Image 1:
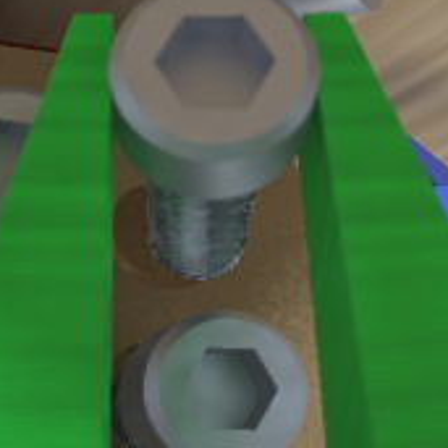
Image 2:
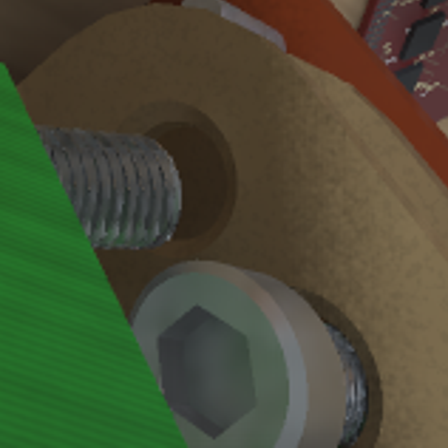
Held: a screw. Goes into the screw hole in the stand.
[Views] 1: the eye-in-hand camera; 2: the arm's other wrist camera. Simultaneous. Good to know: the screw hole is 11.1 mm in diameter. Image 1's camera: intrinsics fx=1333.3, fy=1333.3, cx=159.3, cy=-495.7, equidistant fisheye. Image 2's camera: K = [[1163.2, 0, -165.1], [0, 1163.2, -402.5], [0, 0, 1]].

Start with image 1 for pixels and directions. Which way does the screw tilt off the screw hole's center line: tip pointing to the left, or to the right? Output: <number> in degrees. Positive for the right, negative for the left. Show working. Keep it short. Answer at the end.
Tip at (196, 236)
30 mm back along its center line: (209, 118)
If it were straight, that would be at (323, 158)
The difference has a component of 105.3 px to the left
At about 11.69 px/mm, that's 105.3 / 11.69 = 9.0 mm
Its back end leans asin(9.0 / 30) = 17° that way, so its tip points to the right
=> +17
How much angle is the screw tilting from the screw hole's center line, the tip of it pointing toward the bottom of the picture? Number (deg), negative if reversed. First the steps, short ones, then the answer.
Tip at (196, 236)
30 mm back along its center line: (209, 118)
If it were straight, that would be at (323, 158)
The difference has a component of 38.4 px toward the top of the picture
At about 11.64 px/mm, that's 38.4 / 11.64 = 3.3 mm
Its back end leans asin(3.3 / 30) = 6° that way, so its tip points toward the bottom of the picture
=> +6
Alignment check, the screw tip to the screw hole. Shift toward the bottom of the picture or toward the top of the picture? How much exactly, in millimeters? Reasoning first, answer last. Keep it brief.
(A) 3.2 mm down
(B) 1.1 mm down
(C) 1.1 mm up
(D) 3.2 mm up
Tip at (196, 236), screw hole at (167, 223)
Gap along the axis ≈ 8.9 mm
Pushed straight in, it lands at (168, 252)
Its miss has a component of 28.7 px toward the bottom of the picture
Scale that way ≈ 8.92 px/mm
Offset = 28.7 / 8.92 = 3.2 mm
=> D
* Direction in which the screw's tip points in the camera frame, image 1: [-0.01, 0.77, 0.64]
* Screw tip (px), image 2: (145, 191)
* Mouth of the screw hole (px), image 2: (168, 176)
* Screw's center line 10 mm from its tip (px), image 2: (65, 186)
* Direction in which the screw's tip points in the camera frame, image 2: [0.85, 0.28, 0.45]
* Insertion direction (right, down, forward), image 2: [0.64, 0.46, 0.61]
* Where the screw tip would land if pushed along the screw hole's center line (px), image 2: (188, 204)
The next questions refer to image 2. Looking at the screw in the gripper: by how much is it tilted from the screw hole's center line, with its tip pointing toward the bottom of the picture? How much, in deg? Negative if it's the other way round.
-9
